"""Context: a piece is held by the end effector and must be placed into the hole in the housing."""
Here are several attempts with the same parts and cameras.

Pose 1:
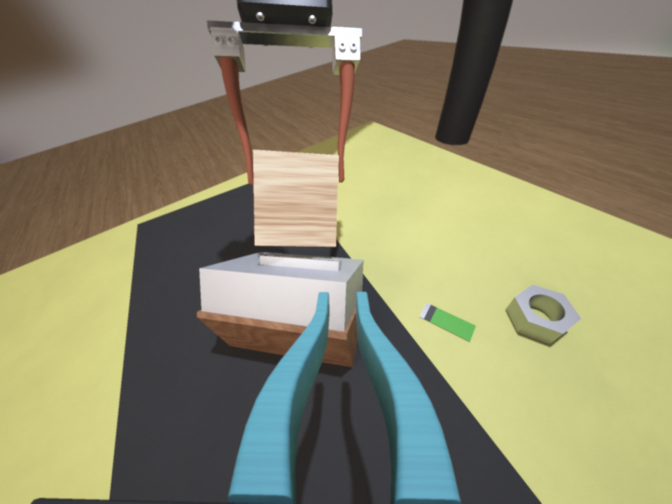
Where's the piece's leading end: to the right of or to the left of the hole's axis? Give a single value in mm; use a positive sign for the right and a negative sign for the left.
-3.1
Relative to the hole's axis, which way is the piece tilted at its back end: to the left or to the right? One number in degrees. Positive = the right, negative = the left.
0
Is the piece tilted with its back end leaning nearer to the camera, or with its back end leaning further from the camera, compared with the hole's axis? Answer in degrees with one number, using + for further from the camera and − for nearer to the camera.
0
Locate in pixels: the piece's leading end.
[296, 245]

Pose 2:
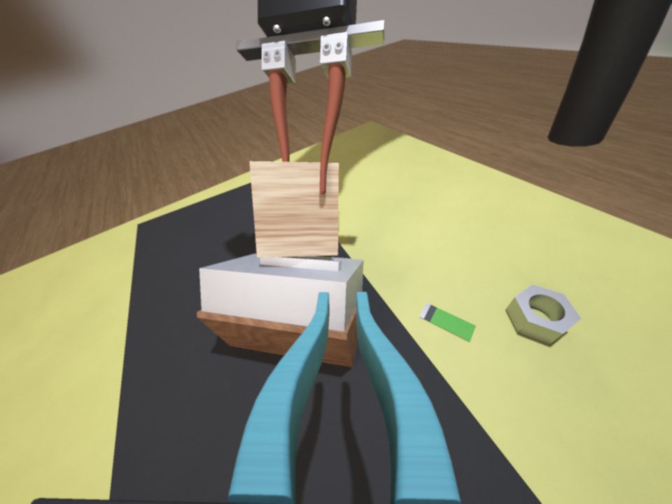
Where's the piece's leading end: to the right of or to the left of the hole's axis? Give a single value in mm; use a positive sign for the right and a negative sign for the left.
-1.3
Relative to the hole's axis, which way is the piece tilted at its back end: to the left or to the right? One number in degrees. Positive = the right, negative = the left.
-2
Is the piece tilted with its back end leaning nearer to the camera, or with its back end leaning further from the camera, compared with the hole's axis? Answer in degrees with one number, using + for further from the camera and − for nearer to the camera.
-6
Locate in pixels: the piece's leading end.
[298, 255]

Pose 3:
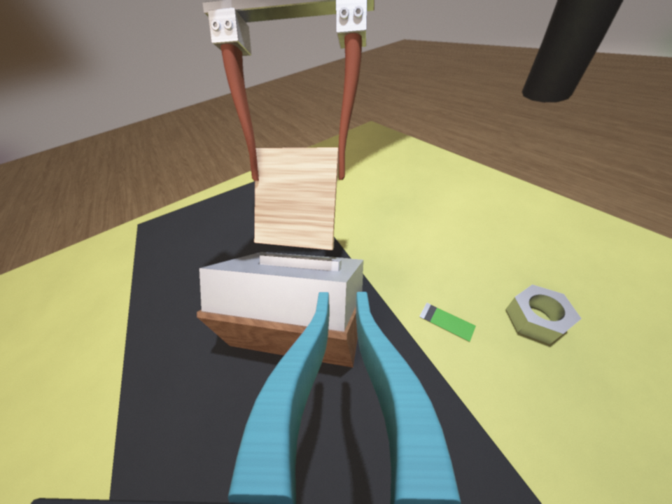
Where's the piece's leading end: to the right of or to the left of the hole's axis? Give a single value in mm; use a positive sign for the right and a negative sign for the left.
-5.8
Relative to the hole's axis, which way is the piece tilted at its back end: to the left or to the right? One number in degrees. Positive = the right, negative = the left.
2
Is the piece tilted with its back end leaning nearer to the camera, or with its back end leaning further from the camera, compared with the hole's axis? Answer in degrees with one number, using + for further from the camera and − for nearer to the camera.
0
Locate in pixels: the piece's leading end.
[292, 245]

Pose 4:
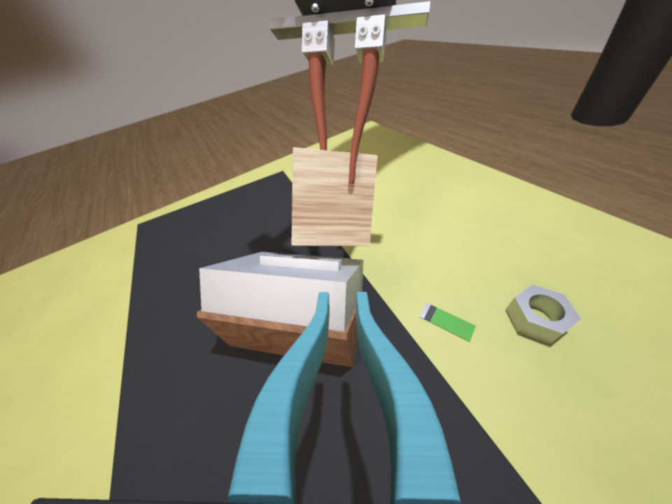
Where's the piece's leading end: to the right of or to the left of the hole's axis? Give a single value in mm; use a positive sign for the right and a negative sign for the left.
25.6
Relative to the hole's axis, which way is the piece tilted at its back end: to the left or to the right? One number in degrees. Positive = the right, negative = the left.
1
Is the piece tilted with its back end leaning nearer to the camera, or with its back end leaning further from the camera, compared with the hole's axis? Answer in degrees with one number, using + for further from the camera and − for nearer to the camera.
-4
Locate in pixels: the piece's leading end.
[331, 245]

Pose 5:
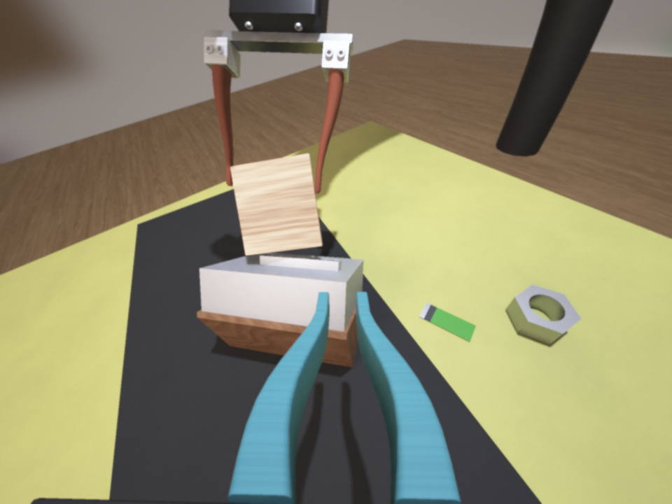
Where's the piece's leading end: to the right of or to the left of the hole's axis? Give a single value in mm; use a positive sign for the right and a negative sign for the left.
-13.0
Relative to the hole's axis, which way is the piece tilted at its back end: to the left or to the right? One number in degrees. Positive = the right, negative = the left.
-9
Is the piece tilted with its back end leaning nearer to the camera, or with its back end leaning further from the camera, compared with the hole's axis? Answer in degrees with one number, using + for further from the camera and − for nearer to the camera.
4
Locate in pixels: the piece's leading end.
[283, 250]

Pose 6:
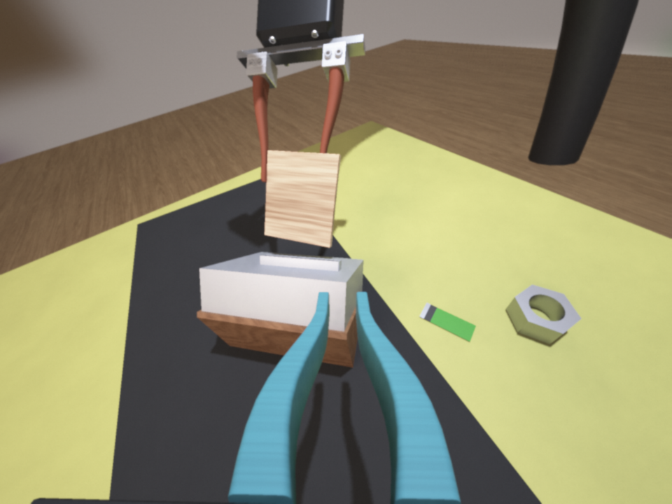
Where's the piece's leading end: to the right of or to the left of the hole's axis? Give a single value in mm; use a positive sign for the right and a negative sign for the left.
-2.9
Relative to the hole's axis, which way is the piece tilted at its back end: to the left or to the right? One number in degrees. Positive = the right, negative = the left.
3
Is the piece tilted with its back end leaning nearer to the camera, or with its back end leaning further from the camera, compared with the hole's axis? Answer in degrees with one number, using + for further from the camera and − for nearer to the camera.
-6
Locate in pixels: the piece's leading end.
[296, 240]

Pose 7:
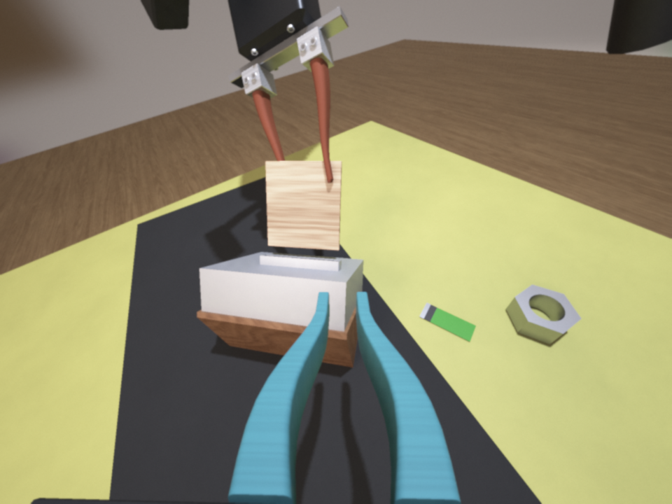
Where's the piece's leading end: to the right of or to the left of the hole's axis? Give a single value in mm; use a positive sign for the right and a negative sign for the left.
2.5
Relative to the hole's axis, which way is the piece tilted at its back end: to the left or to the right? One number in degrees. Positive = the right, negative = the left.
-1
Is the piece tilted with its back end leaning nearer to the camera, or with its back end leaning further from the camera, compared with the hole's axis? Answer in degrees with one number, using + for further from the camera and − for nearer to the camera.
-3
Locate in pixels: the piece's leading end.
[303, 247]

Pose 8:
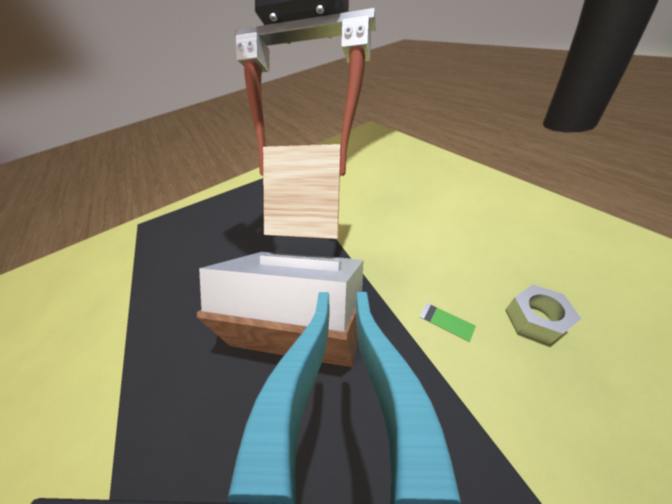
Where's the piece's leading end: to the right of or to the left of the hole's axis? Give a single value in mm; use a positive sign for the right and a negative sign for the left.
0.0
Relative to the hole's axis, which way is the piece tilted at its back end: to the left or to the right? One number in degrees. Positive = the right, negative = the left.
0
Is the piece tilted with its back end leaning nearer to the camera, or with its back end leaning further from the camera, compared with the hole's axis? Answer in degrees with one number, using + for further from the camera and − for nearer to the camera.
0
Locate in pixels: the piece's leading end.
[300, 236]
